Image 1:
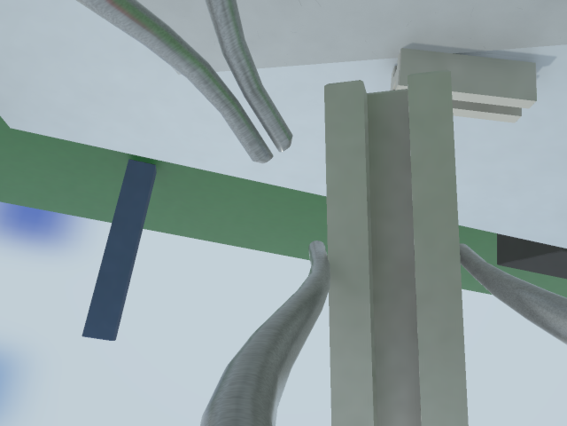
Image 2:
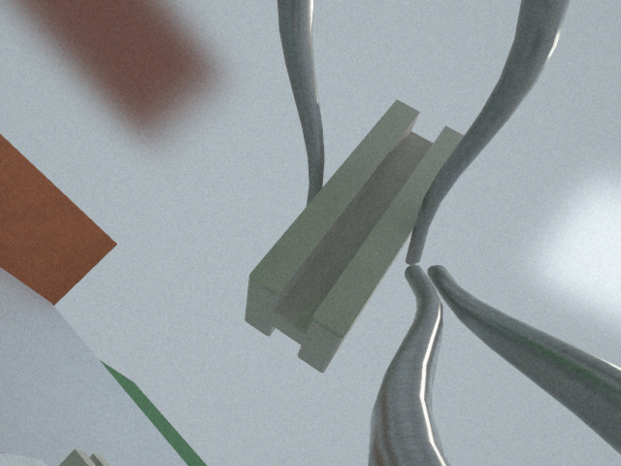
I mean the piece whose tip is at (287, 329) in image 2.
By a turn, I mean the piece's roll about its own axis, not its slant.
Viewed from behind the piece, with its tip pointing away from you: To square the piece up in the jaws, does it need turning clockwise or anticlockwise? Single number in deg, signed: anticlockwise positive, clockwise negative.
-17
